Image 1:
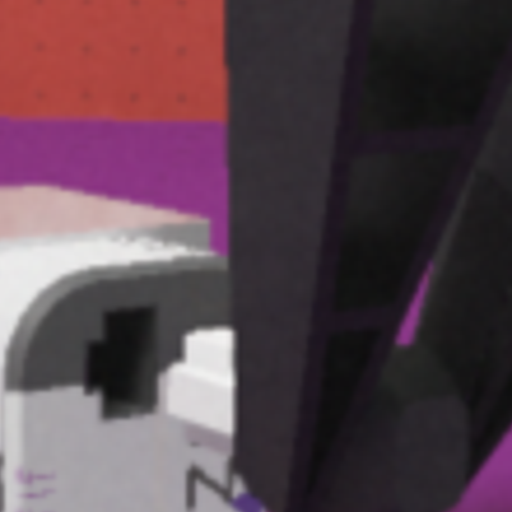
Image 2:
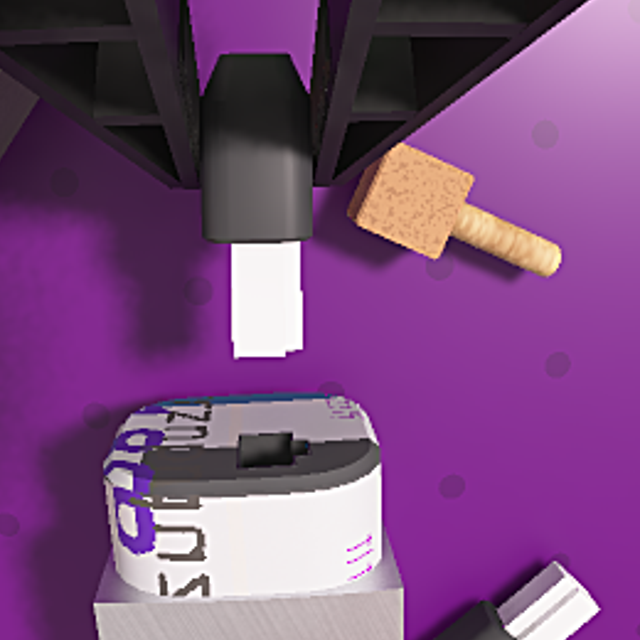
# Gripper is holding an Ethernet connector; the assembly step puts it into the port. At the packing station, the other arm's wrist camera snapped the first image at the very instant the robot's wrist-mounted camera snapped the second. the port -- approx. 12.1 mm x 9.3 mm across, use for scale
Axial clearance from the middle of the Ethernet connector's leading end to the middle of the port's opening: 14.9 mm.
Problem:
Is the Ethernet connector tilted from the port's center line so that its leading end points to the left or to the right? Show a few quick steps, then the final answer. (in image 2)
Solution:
Leading end at [259, 346]
30 mm back along its center line: [255, 120]
If it were straight, that would be at [246, 121]
The difference has a component of 9.3 px to the right
At about 7.7 px/mm, that's 9.3 / 7.7 = 1.2 mm
Its rear end leans asin(1.2 / 30) = 2° that way, so its leading end points to the left
So: Left

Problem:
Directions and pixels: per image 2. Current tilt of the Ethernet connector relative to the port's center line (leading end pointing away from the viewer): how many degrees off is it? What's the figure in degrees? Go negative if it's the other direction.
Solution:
-1

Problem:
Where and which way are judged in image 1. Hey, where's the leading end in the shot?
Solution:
[209, 383]

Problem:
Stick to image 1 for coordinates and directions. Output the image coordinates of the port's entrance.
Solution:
[129, 362]

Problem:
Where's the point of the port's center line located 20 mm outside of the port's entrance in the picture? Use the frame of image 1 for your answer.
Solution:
[237, 391]

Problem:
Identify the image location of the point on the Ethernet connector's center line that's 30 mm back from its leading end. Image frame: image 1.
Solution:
[380, 439]

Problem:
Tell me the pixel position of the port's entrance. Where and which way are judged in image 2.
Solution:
[266, 449]

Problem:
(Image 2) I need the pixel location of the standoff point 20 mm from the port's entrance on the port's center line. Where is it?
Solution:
[257, 309]

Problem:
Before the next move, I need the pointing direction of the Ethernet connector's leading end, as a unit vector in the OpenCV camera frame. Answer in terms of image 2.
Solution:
[0.02, 1.00, 0.07]

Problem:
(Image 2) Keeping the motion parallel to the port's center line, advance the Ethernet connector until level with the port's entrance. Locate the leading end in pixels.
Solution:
[265, 449]

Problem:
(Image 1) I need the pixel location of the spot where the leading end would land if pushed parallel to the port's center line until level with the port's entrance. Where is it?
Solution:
[129, 362]

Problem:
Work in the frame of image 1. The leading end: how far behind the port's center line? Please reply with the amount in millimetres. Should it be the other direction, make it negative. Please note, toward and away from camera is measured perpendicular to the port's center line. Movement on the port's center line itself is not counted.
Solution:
0.0

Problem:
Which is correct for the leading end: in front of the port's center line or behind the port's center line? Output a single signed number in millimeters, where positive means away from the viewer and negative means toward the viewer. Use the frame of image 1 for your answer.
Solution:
0.0
